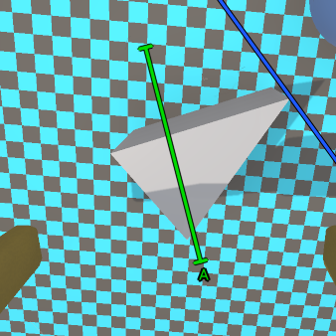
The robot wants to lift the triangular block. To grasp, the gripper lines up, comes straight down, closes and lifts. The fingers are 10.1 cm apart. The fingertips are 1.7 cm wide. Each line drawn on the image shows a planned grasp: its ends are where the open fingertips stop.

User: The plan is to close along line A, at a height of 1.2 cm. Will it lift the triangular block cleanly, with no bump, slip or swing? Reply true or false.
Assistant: true
